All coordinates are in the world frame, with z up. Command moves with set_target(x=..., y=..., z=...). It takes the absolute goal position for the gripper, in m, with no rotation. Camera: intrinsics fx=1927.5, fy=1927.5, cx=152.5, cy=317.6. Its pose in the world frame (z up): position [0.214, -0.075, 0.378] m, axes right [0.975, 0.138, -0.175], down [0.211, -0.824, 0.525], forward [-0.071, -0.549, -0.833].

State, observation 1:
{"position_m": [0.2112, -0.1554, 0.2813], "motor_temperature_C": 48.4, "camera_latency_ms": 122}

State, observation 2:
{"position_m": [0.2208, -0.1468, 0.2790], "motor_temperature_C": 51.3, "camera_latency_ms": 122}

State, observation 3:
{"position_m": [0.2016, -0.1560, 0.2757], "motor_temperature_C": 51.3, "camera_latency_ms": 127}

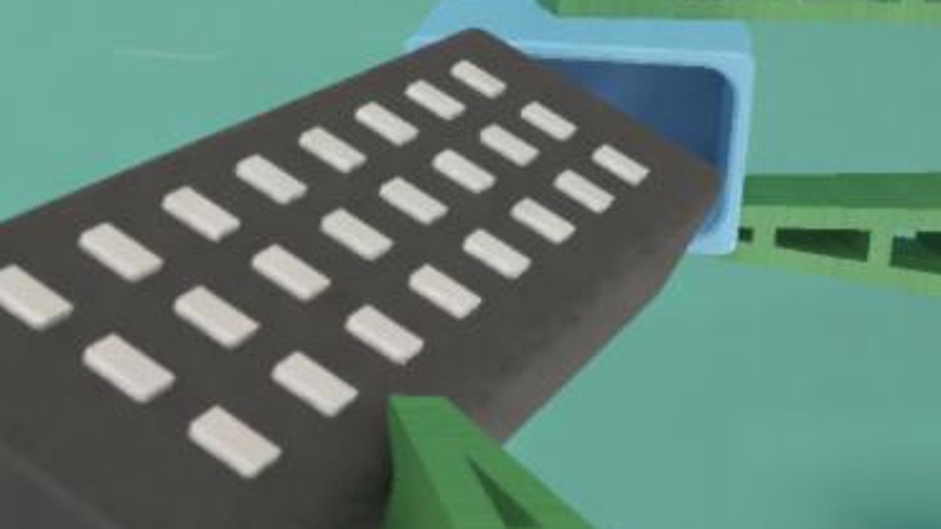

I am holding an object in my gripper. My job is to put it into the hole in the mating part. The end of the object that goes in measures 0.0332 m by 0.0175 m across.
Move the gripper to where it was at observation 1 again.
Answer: set_target(x=0.2112, y=-0.1554, z=0.2813)
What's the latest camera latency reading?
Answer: 127 ms
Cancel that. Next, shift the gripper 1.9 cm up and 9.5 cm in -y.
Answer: set_target(x=0.2016, y=-0.2510, z=0.2947)
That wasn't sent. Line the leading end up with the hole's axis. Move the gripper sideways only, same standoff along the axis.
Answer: set_target(x=0.2022, y=-0.1560, z=0.2758)
